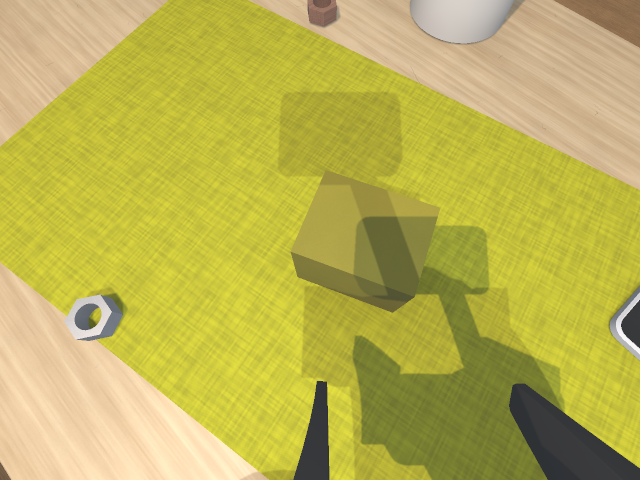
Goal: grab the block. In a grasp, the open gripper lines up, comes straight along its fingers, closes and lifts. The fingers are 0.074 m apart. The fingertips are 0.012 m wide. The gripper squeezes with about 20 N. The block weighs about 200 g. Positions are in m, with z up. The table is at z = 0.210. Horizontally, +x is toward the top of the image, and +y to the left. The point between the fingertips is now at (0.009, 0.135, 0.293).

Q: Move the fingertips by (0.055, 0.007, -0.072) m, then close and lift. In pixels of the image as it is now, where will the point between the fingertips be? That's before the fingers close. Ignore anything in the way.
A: (369, 293)

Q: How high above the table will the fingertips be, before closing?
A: 0.011 m

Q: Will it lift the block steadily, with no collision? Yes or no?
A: No
